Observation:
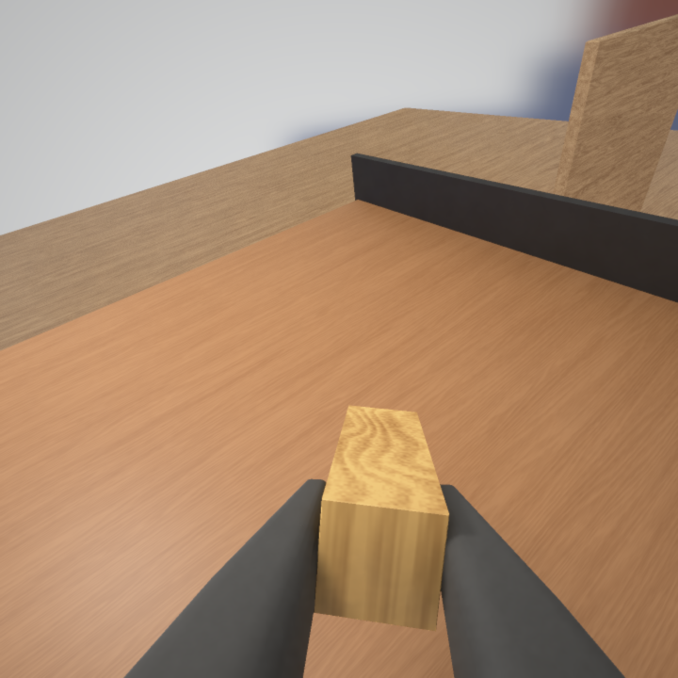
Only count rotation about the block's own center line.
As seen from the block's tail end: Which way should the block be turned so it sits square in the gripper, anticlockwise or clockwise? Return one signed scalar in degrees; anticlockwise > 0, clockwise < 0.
5
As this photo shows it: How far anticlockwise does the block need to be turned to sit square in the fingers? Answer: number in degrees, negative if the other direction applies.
5
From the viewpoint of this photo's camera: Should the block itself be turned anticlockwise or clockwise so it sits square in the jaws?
Anticlockwise
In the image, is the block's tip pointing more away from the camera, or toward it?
Away
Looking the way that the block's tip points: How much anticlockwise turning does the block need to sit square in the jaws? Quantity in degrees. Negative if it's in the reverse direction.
5
